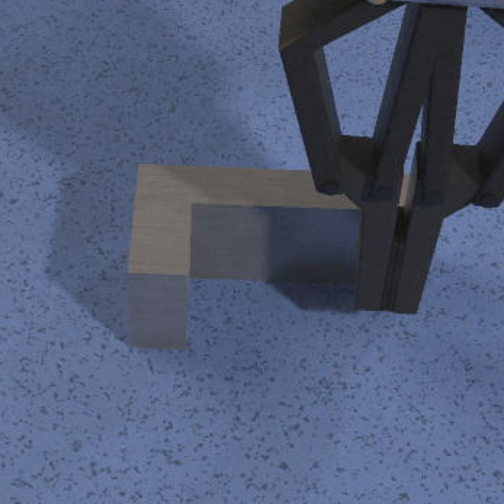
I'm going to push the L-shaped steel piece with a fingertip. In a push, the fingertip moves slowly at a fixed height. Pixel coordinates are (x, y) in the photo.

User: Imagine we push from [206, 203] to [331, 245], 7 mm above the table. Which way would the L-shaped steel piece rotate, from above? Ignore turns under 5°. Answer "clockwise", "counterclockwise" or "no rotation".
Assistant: clockwise
